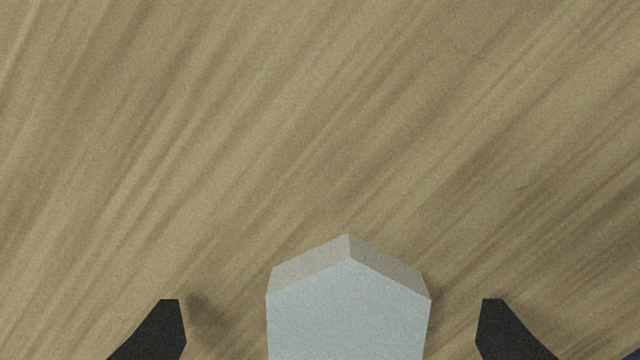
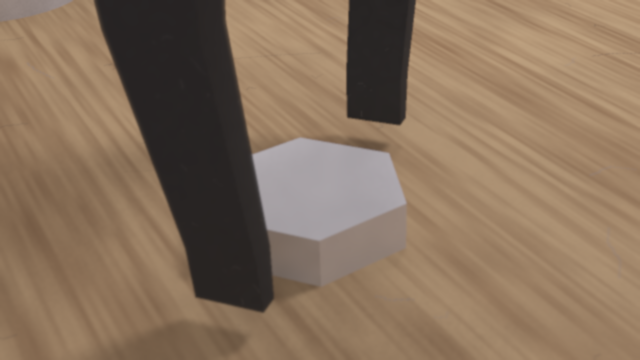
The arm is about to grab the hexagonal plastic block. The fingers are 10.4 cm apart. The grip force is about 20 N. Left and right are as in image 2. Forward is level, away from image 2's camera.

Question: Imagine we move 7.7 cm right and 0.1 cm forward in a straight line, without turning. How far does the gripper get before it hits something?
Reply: All the way
